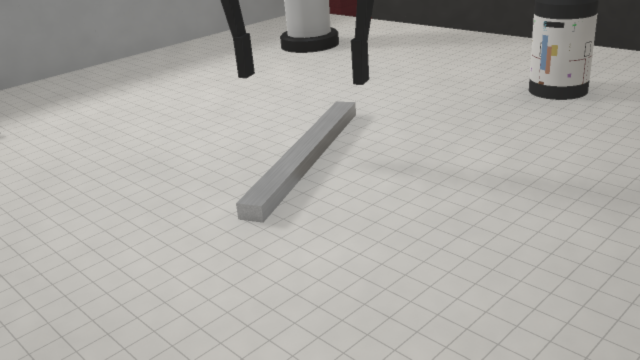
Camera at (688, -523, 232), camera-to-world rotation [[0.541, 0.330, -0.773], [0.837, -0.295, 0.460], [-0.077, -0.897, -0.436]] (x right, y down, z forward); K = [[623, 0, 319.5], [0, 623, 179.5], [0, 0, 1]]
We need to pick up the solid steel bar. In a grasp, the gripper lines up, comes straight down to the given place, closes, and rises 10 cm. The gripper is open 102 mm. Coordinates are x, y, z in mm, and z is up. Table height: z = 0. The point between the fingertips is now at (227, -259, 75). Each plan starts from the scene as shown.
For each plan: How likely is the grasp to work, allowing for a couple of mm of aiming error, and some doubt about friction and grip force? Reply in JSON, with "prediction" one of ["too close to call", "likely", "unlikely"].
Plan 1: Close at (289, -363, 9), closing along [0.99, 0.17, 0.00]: {"prediction": "unlikely"}
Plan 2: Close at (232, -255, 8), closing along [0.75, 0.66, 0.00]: {"prediction": "likely"}
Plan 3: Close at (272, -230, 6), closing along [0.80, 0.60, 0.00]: {"prediction": "unlikely"}
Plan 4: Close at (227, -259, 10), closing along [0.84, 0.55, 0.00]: {"prediction": "likely"}
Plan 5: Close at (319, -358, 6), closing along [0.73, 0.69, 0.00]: {"prediction": "unlikely"}
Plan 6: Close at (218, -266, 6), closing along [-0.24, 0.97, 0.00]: {"prediction": "unlikely"}
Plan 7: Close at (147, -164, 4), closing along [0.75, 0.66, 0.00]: {"prediction": "unlikely"}
